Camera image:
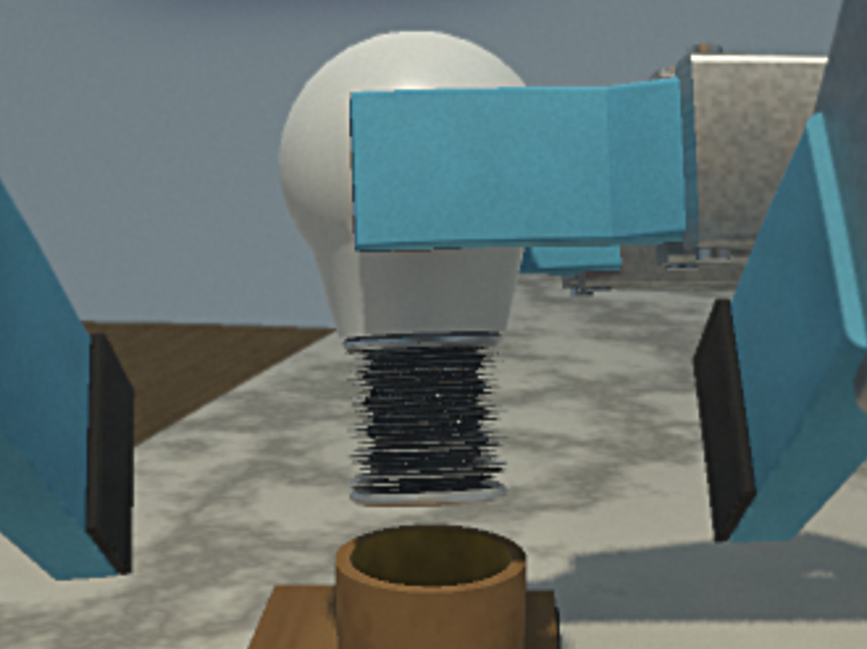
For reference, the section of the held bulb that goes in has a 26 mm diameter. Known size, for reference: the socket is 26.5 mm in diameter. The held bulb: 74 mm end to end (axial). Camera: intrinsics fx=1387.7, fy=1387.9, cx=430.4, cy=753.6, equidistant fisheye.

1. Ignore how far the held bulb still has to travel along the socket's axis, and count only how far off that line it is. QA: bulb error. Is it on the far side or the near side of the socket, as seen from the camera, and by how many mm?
Near side, 4.6 mm
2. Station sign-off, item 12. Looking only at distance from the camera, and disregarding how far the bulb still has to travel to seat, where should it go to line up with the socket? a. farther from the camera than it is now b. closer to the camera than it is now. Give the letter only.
a
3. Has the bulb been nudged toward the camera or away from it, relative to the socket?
Toward it
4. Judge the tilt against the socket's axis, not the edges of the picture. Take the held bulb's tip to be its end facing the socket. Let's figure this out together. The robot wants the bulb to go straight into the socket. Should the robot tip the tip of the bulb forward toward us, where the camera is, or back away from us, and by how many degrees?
Back away from us, 13 degrees.
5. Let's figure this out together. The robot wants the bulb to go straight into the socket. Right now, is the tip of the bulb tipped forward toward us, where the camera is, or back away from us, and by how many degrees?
Forward toward us, 13 degrees.
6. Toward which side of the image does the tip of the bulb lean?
Right
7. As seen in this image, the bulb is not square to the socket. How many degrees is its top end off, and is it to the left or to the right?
2 degrees, to the left
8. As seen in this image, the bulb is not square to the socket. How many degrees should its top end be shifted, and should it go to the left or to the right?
2 degrees, to the right
